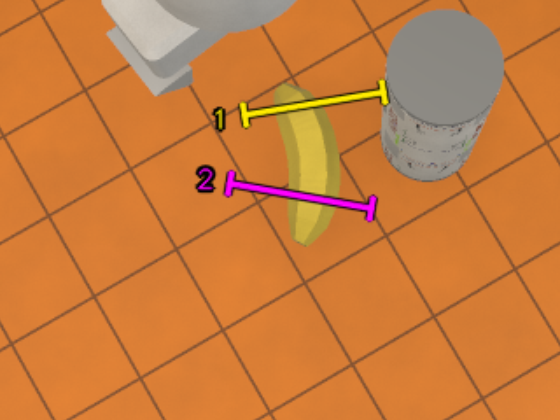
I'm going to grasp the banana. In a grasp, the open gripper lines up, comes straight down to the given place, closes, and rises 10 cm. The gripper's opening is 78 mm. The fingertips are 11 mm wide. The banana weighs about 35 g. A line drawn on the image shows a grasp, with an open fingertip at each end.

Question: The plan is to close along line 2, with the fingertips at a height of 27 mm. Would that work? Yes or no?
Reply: No
